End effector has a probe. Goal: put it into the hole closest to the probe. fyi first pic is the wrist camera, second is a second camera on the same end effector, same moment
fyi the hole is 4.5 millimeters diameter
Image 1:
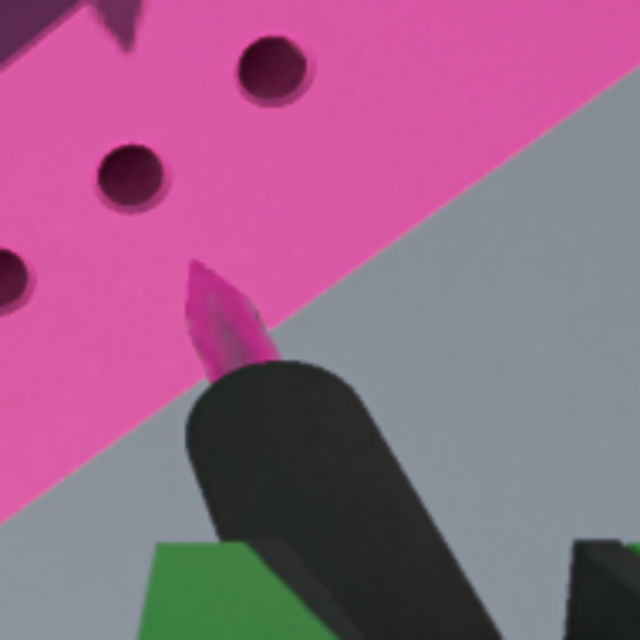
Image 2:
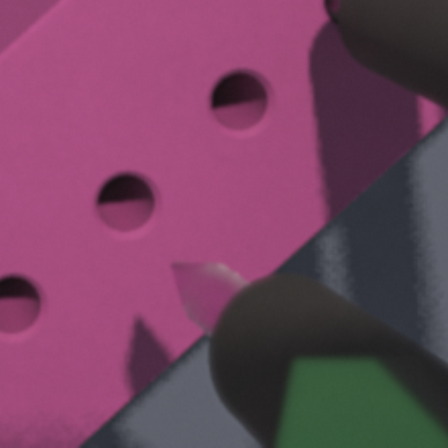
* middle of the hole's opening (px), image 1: [132, 177]
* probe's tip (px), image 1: [194, 262]
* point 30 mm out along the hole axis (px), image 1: [328, 428]
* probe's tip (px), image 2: [175, 266]
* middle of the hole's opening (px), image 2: [127, 205]
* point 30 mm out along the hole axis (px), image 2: [290, 427]
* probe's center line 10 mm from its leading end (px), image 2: [242, 320]
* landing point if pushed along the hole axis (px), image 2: [125, 198]
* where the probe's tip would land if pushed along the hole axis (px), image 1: [134, 184]
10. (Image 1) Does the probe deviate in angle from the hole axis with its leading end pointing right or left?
right
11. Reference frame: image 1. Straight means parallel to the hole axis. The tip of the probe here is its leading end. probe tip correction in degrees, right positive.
-4
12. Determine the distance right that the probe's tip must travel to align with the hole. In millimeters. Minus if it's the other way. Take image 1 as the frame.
-0.1
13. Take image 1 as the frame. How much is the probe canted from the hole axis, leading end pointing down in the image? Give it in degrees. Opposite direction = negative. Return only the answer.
-6
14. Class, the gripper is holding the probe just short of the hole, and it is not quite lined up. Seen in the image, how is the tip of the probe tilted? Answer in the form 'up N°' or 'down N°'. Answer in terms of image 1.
up 6°
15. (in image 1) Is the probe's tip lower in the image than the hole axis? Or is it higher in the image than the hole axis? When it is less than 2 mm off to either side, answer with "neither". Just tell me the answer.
neither
